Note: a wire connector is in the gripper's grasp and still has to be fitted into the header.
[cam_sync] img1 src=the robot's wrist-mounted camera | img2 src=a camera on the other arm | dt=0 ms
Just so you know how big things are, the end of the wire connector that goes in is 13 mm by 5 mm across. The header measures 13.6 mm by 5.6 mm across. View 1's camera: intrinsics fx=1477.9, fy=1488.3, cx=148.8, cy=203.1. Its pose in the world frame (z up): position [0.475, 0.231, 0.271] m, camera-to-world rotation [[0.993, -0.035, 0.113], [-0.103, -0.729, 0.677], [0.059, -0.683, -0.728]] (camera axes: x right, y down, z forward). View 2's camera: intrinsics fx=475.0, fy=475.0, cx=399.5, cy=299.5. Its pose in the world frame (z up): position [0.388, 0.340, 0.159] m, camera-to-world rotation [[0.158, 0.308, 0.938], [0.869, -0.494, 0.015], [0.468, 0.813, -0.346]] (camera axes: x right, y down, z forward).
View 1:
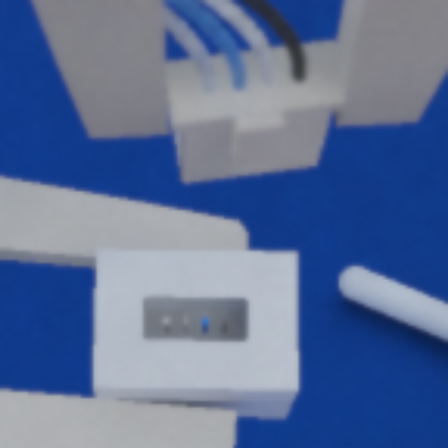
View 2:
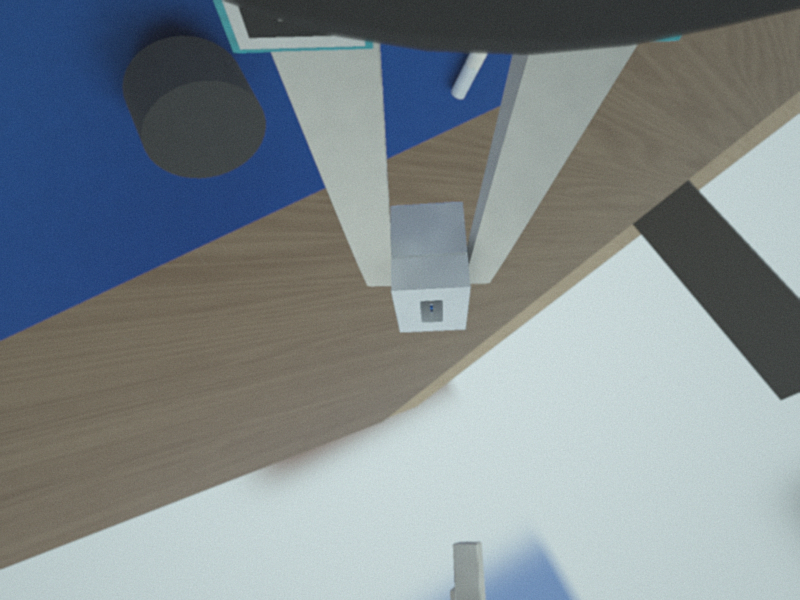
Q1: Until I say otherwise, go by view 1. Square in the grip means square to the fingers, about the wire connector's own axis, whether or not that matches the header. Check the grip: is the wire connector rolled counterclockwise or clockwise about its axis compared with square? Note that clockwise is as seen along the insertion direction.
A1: counterclockwise
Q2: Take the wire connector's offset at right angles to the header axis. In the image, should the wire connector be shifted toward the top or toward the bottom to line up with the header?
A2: Toward the bottom
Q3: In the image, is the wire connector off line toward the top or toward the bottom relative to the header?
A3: Toward the top
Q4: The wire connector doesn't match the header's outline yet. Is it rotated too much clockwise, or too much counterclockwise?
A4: It's rotated too much counterclockwise.
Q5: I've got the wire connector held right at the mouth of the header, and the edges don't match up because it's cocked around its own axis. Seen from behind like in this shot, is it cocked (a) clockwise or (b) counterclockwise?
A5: b
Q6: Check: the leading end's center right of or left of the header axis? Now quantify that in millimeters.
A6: right, 4 mm
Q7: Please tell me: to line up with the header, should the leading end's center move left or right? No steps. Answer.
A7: left
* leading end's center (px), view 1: (246, 150)
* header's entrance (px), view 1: (196, 318)
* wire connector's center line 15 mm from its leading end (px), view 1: (252, 96)
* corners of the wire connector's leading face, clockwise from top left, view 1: (175, 134), (309, 116), (318, 166), (182, 184)
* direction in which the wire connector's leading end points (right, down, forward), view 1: [0.03, 0.27, 0.96]
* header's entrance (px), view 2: (431, 311)
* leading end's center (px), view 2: (467, 542)
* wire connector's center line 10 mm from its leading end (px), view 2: (470, 597)
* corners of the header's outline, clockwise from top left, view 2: (419, 301), (443, 299), (443, 321), (421, 322)
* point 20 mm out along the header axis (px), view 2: (435, 390)
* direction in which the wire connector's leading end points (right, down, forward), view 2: [0.00, -0.90, 0.43]
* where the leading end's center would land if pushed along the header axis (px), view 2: (451, 317)
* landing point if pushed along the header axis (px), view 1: (229, 279)
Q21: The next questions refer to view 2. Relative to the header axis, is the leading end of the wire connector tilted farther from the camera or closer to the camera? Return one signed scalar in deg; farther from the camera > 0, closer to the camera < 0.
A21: 0.4
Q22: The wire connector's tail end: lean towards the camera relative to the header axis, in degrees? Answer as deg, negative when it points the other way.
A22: 0.4
